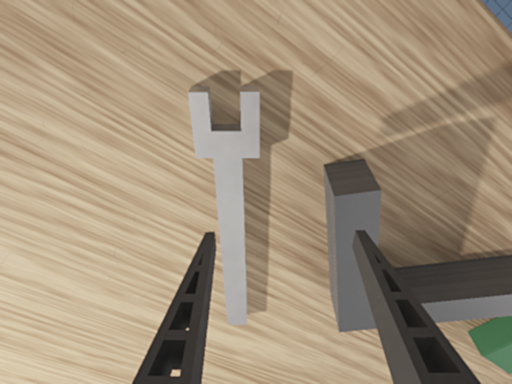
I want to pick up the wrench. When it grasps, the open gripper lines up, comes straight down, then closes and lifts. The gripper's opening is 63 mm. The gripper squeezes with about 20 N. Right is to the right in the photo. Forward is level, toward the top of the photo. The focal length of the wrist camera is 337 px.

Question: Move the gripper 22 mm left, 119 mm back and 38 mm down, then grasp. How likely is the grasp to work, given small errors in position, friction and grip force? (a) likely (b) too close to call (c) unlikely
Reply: b
